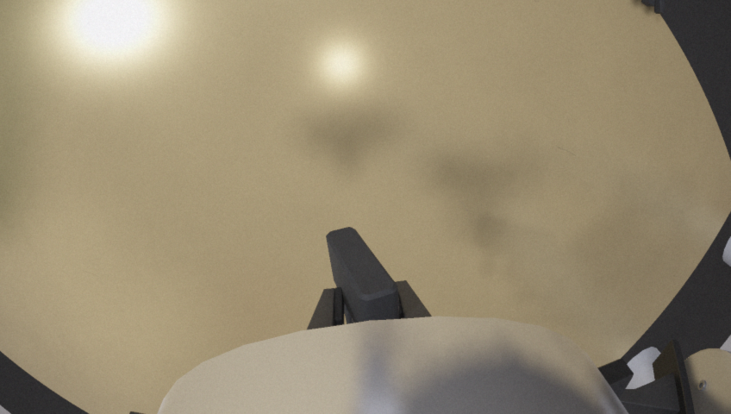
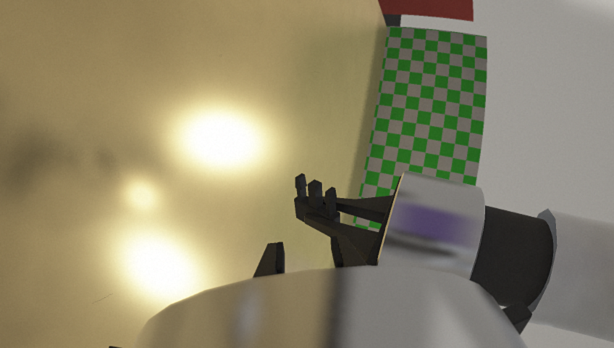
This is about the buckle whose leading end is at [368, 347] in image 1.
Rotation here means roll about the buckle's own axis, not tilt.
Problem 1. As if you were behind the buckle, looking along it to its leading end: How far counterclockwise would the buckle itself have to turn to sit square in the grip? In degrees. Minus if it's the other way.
-16

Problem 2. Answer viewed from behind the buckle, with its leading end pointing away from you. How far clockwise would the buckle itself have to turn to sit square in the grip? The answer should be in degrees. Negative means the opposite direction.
+16

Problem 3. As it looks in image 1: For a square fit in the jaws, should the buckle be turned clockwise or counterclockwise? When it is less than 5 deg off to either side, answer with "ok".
Clockwise

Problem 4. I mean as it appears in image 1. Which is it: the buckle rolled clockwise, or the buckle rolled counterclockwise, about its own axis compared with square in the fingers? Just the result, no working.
Counterclockwise
